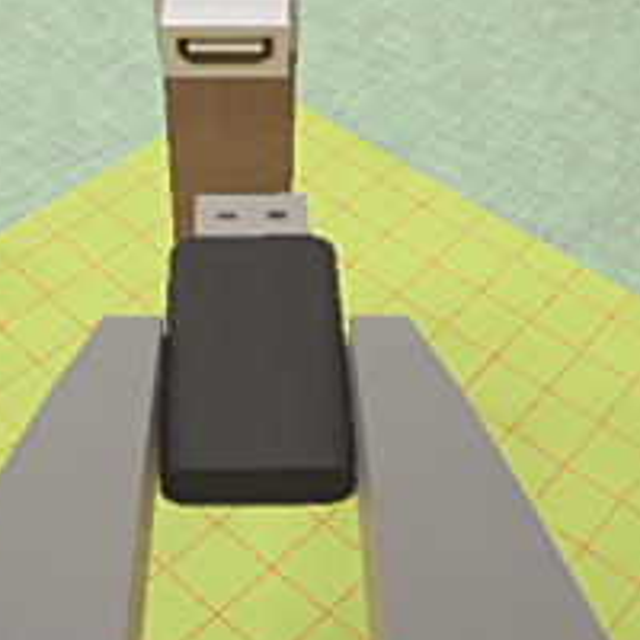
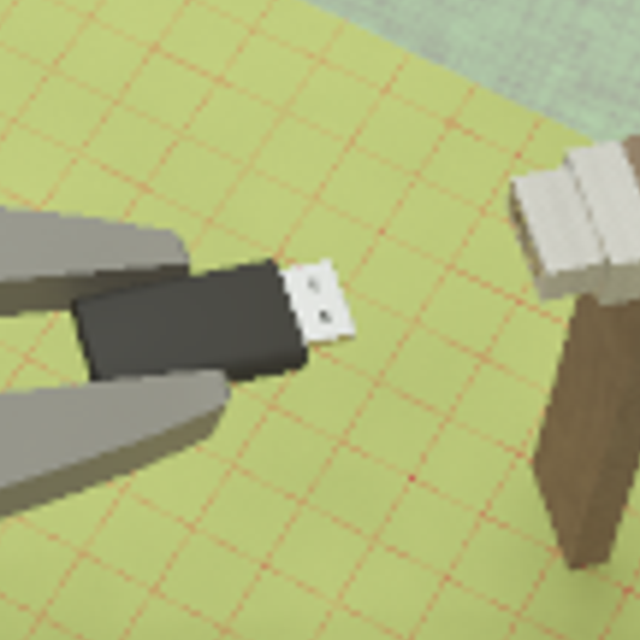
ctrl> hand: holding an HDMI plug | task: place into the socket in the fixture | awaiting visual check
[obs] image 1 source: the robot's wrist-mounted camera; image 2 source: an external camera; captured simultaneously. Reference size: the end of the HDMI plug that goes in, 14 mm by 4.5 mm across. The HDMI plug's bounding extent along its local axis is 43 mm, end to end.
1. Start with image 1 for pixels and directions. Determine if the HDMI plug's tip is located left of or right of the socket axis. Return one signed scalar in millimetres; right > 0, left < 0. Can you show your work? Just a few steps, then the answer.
Tip at [251, 206], socket at [225, 51]
Gap along the axis ≈ 33.0 mm
Pushed straight in, it lands at [252, 57]
Its miss has a component of 27.1 px right
Scale that way ≈ 6.6 px/mm
Offset = 27.1 / 6.6 = 4.1 mm
Answer: +4.1
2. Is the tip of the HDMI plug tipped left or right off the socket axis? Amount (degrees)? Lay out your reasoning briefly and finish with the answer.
Tip at [251, 206]
30 mm back along its center line: [255, 386]
If it were straight, that would be at [250, 394]
The difference has a component of 4.6 px right
At about 9.28 px/mm, that's 4.6 / 9.28 = 0.5 mm
Its rear end leans asin(0.5 / 30) = 1° that way, so its tip points left
Answer: left, 1 deg
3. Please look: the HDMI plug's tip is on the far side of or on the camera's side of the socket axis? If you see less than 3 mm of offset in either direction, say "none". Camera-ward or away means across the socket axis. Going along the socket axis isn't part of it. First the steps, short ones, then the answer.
Image 1: tip at [251, 206], socket at [225, 51]
Image 2: tip at [342, 303], socket at [526, 240]
Let g be the gap along the axis, d the offset away from image 1's camera, and s the offset to the right in image 1
s ≈ 4.1 mm
In image 1 it looks 19.8 mm out along the axis: 0.58 g + 0.82 d - 0.02 s = 19.8
In image 2 it looks 31.6 mm out along the axis: 0.97 g + 0.23 d - 0.12 s = 31.6
Solving: g = 32.8 mm, d = 1.0 mm
Answer: none
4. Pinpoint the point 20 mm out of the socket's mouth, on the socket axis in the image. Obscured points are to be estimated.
[222, 135]
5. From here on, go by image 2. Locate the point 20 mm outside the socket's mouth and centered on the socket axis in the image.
[411, 263]
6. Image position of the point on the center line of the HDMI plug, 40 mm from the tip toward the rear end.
[107, 350]
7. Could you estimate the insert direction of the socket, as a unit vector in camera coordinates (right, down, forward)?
[0.97, -0.18, 0.17]
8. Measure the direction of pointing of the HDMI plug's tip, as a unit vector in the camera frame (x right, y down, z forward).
[0.96, -0.17, 0.22]
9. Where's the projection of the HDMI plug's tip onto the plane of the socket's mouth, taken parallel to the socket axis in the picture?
[532, 263]
